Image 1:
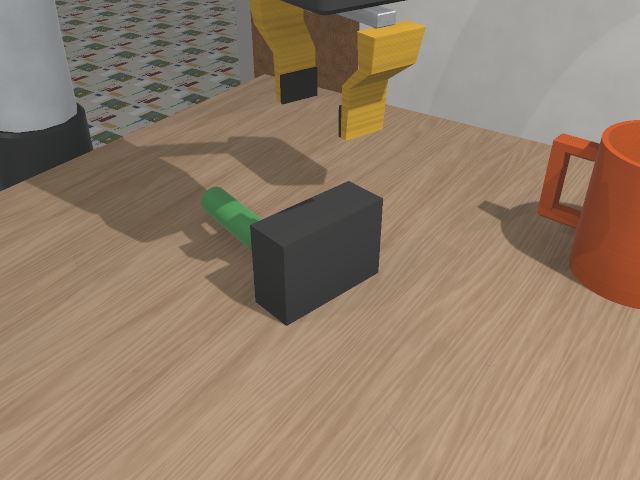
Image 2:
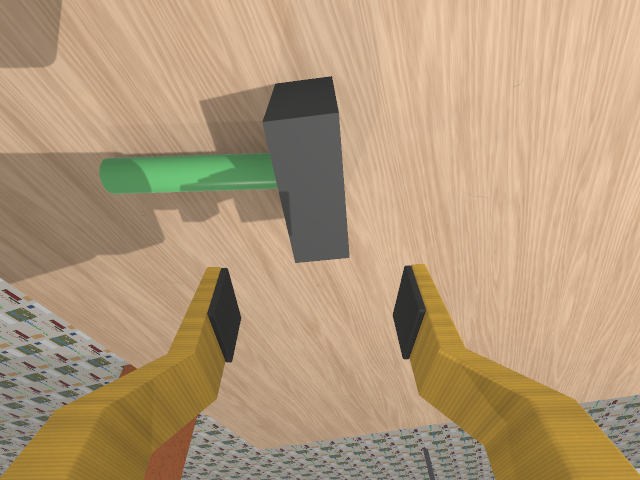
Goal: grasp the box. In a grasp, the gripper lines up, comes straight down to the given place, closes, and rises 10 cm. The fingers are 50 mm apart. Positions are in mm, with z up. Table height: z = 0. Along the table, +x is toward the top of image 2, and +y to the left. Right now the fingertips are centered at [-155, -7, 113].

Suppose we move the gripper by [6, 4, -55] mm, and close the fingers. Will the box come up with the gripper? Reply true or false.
false

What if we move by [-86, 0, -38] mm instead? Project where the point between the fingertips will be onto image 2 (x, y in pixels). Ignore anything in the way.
[317, 339]

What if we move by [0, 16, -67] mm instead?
[281, 182]
